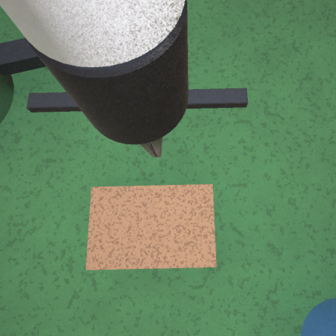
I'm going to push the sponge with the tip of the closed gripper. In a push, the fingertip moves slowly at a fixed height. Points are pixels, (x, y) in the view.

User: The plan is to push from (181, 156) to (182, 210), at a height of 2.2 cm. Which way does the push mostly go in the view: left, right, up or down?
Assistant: down

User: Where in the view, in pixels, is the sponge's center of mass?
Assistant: (153, 226)

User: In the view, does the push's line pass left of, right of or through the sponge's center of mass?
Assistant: Right of it

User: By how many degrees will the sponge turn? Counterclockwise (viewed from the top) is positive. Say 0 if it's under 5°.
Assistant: -17
